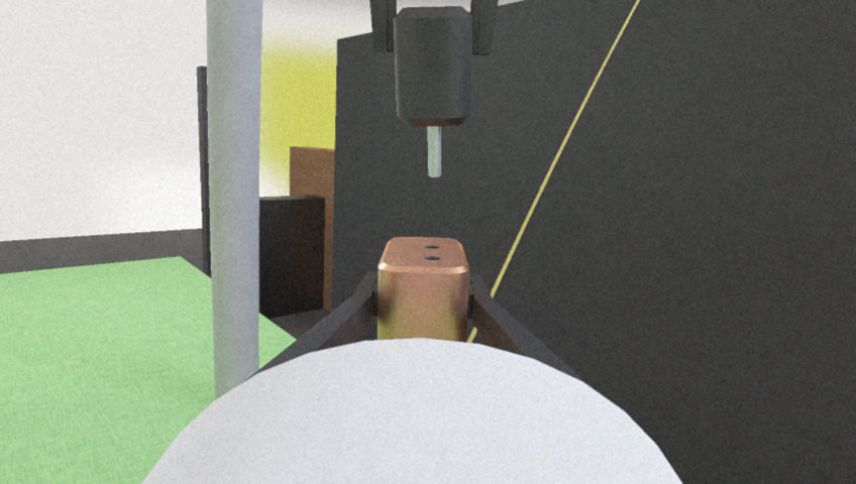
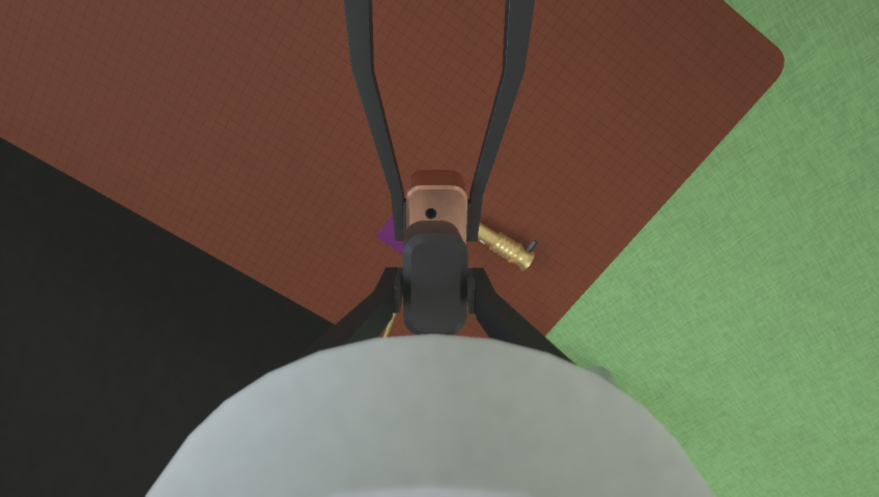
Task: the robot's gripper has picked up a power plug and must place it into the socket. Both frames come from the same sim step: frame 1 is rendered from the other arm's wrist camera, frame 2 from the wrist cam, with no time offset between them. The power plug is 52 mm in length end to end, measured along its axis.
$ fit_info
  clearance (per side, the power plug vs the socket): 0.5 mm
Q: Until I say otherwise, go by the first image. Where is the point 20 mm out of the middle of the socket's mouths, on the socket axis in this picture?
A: (433, 198)
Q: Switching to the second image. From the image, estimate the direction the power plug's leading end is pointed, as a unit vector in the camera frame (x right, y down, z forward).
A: [-0.05, -0.22, 0.98]
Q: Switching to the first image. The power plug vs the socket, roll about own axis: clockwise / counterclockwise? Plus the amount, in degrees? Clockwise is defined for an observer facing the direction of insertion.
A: 0°
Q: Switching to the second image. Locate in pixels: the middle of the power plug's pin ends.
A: (430, 255)
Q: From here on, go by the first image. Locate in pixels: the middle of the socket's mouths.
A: (432, 252)
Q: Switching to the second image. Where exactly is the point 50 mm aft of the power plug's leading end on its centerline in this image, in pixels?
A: (435, 286)
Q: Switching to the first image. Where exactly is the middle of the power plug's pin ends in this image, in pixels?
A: (434, 169)
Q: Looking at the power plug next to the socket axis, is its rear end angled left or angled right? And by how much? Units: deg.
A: Left, 3°
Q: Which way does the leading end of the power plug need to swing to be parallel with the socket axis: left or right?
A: Left
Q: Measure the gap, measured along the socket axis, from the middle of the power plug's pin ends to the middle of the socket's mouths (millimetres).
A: 30.5 mm
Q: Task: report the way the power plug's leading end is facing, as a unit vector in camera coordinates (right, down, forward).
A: [0.02, 0.92, 0.39]
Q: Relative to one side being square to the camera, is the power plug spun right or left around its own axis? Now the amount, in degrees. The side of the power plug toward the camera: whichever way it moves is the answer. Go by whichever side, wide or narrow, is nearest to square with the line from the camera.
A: 0°
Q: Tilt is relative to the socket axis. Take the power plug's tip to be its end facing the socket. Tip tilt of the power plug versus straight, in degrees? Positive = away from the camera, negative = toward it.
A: +12°
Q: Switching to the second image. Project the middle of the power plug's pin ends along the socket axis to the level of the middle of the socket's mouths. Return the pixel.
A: (431, 231)
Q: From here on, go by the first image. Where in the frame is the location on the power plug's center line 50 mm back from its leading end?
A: (432, 15)
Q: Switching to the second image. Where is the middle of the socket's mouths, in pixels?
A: (430, 231)
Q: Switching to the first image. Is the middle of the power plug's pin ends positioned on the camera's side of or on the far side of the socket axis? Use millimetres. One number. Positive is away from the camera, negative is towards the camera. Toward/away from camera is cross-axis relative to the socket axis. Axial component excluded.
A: 0.0
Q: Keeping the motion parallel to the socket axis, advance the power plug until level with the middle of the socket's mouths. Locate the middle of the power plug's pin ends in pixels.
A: (431, 252)
